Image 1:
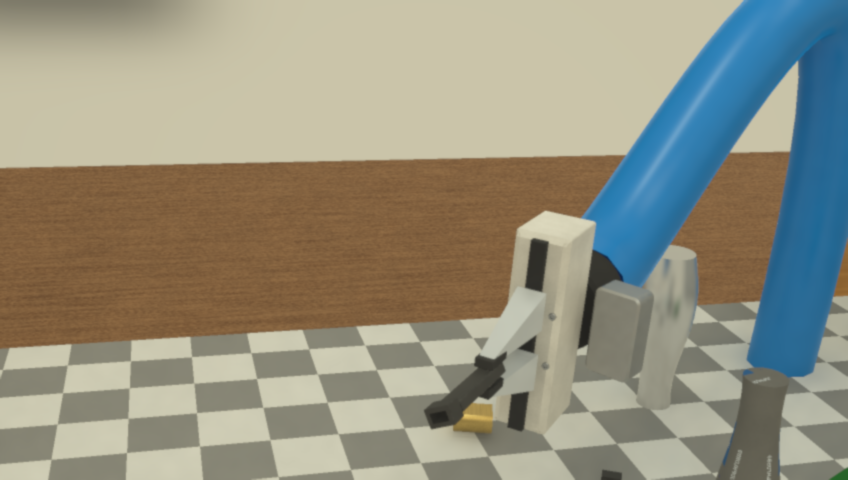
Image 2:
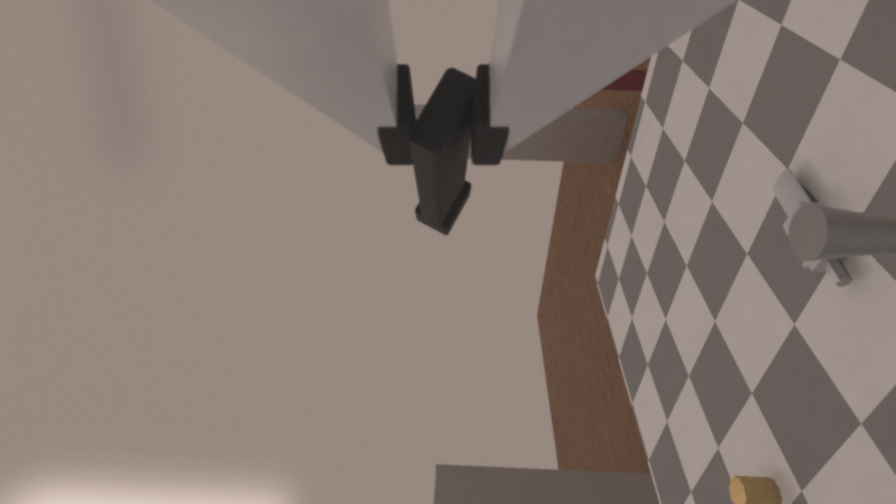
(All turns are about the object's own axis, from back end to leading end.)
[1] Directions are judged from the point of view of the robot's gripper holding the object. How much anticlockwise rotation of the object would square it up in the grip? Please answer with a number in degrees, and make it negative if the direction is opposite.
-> +28

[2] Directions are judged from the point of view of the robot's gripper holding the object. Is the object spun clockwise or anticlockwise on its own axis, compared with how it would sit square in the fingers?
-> Clockwise

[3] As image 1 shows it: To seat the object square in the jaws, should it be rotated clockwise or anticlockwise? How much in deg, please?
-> Clockwise, 28 deg

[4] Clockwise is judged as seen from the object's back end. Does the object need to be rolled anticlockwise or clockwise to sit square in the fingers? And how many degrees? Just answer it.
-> Anticlockwise, 28 deg
